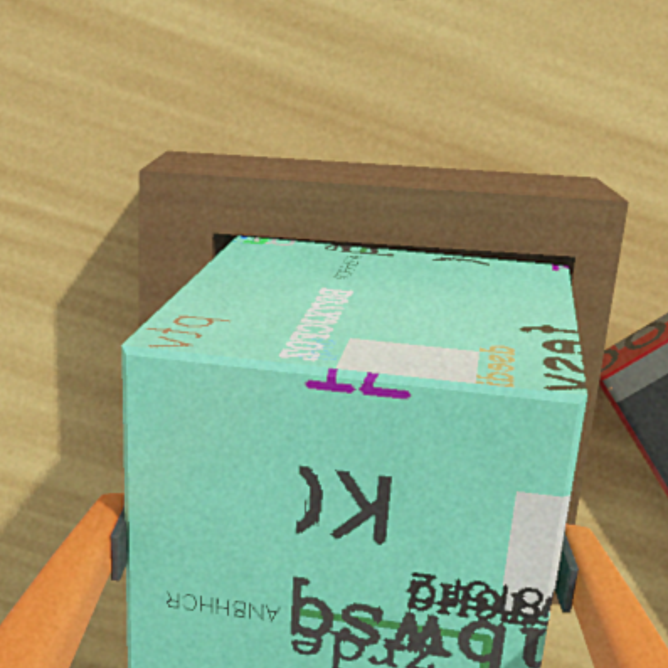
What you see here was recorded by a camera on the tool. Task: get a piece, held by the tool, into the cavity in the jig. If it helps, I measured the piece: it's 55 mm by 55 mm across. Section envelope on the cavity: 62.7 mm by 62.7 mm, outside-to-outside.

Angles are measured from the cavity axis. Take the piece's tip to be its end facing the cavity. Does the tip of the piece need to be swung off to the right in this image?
No.
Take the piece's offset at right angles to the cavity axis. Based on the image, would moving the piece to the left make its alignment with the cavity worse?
No
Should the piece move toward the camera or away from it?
away
